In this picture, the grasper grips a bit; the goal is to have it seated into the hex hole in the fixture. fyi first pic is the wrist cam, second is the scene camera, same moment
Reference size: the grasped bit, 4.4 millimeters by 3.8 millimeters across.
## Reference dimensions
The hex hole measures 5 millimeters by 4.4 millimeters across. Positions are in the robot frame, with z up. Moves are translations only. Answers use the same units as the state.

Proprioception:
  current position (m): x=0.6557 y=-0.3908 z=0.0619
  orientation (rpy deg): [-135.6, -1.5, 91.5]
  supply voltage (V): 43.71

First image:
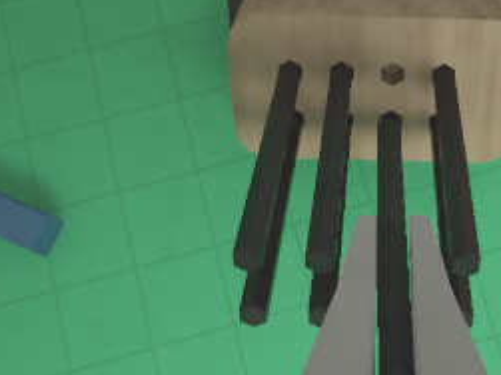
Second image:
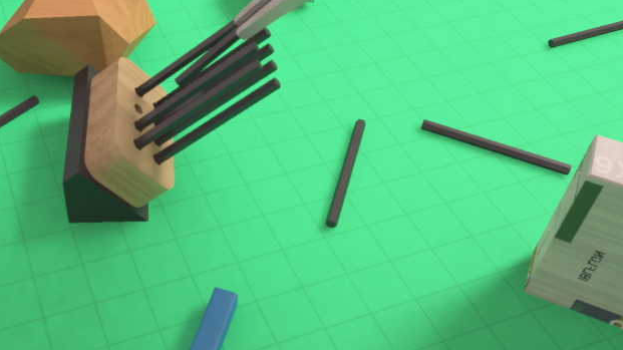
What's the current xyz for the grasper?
x=0.6557 y=-0.3908 z=0.0619
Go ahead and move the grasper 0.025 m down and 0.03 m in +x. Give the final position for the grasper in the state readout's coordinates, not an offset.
x=0.6857 y=-0.3908 z=0.0369
